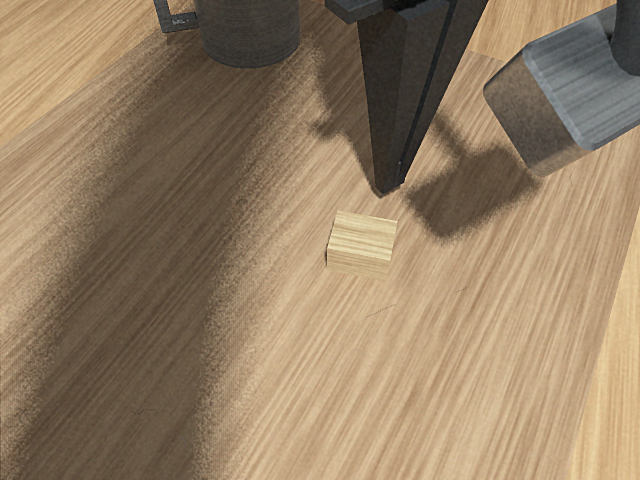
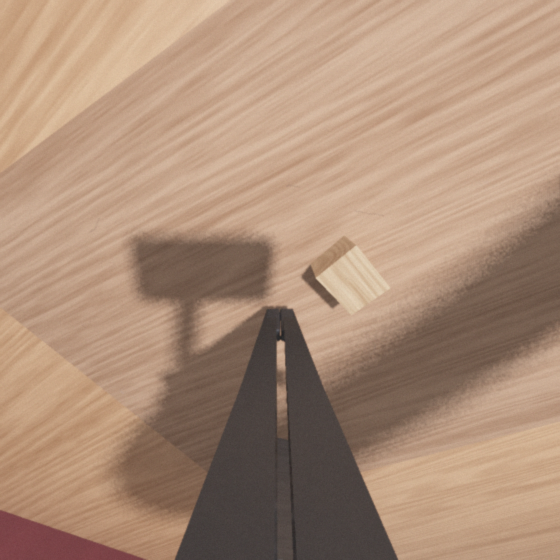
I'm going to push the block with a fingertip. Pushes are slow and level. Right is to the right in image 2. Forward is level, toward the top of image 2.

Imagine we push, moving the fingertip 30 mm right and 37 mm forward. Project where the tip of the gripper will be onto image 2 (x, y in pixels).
(332, 259)

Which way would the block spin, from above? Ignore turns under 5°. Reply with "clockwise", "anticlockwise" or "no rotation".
clockwise

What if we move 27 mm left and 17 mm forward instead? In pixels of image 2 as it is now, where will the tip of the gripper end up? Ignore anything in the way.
(234, 291)

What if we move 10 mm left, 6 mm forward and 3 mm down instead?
(264, 303)
